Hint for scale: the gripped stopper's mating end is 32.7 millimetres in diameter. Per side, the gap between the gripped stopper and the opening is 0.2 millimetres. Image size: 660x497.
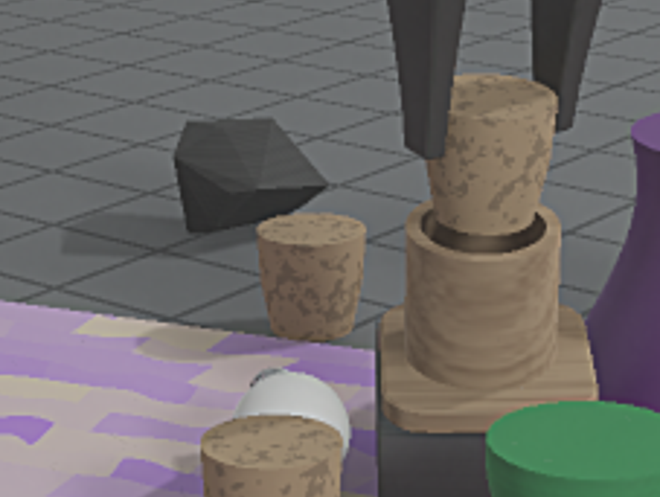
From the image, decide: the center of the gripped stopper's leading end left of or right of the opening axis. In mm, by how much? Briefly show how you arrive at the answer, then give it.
Leading end at (484, 215), opening at (483, 225)
Gap along the axis ≈ 2.1 mm
Pushed straight in, it lands at (483, 222)
Its miss has a component of 0.5 px right
Scale that way ≈ 3.82 px/mm
Offset = 0.5 / 3.82 = 0.1 mm
So: 0.1 mm right
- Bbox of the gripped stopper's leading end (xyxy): [434, 196, 533, 234]
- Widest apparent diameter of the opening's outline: 126 px
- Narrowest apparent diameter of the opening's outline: 57 px
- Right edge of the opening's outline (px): (546, 226)
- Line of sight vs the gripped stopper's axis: 67°
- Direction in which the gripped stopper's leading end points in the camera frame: [-0.03, 0.94, 0.34]
